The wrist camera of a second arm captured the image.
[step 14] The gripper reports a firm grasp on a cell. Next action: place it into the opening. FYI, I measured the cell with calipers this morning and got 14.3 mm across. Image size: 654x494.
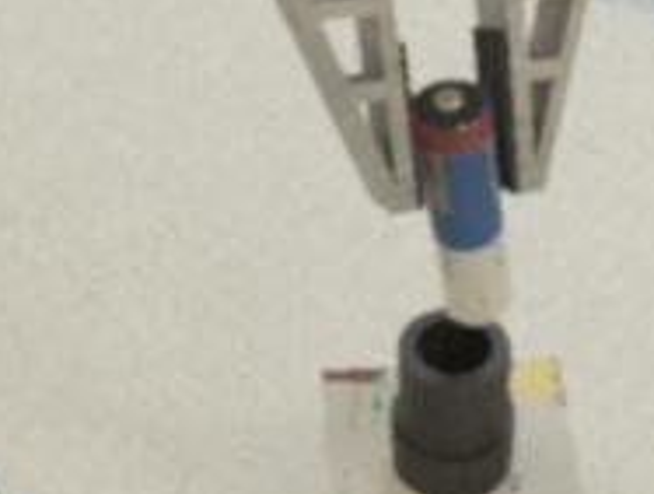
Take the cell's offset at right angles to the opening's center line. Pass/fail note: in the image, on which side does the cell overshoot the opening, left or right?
Right

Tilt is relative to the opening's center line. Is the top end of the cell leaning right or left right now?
Left

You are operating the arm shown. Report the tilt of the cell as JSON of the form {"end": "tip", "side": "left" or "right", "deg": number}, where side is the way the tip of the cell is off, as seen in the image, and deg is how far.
{"end": "tip", "side": "right", "deg": 8}

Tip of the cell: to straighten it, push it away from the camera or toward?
Toward
